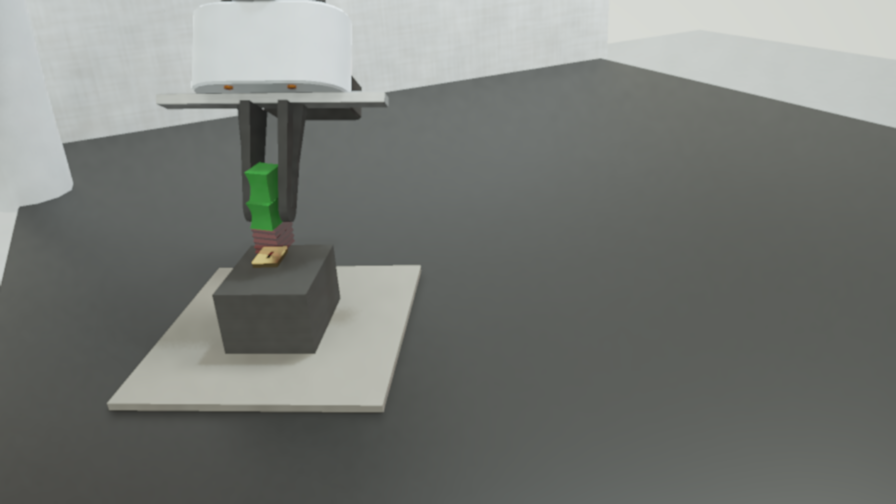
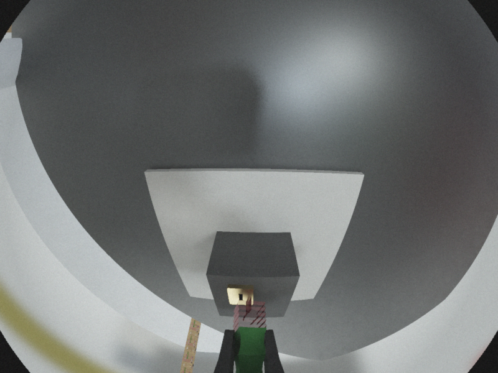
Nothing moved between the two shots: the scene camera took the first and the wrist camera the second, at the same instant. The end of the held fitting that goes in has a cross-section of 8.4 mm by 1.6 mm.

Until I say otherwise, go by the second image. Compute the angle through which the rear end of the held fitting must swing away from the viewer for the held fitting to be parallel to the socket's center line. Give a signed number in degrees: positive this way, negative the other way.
-3
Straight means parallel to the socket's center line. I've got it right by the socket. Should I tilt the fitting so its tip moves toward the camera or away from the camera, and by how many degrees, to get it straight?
Tip away from the camera, 3°
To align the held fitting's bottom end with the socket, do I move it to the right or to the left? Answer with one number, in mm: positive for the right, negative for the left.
-5
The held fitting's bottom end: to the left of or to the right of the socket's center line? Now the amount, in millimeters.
right, 5 mm
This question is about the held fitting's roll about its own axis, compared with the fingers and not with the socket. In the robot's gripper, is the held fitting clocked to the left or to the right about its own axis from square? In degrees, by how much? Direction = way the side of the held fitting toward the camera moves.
Hard to tell from this view: probably between 8° right and 37° right. A closer look or another angle would help.
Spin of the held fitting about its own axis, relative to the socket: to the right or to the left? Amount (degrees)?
Can't tell exactly from this view: somewhere between 6° right and 35° right. I'd look again from closer, or from another side.
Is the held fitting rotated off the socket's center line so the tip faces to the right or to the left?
left
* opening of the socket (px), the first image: (270, 254)
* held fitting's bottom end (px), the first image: (276, 255)
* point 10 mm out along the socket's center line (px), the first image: (267, 238)
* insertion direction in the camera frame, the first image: [0.06, 0.90, 0.42]
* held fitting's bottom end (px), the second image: (248, 299)
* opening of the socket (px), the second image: (240, 297)
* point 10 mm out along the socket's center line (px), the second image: (239, 312)
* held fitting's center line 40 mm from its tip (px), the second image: (248, 363)
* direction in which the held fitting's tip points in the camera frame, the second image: [0.00, -0.50, 0.87]
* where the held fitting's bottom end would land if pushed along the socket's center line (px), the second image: (248, 298)
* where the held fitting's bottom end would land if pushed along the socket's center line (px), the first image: (277, 255)
